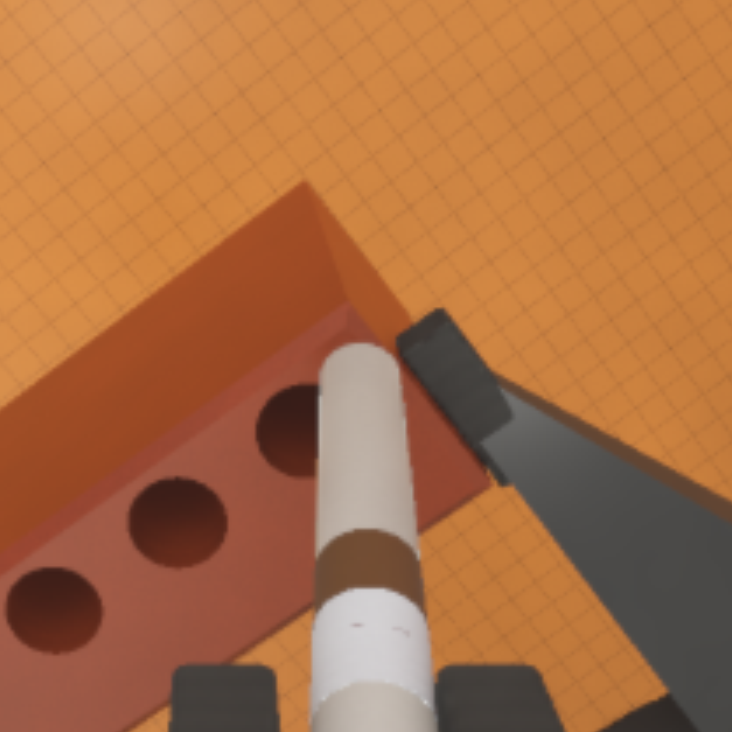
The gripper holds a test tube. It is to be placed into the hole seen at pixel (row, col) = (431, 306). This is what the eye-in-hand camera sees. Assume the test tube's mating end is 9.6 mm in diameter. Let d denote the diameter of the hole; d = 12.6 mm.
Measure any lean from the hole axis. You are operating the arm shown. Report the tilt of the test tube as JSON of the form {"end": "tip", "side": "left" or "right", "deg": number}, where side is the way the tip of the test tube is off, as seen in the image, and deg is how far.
{"end": "tip", "side": "right", "deg": 6.5}

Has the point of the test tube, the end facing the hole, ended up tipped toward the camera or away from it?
Toward the camera

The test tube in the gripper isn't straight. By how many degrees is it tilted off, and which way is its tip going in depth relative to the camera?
4.6°, tip toward the camera

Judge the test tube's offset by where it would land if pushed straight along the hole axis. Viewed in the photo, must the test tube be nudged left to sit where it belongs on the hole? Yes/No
Yes

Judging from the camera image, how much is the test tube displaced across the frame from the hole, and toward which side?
8 mm toward the right

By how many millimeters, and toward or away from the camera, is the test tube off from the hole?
6 mm toward the camera.

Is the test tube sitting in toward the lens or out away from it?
in
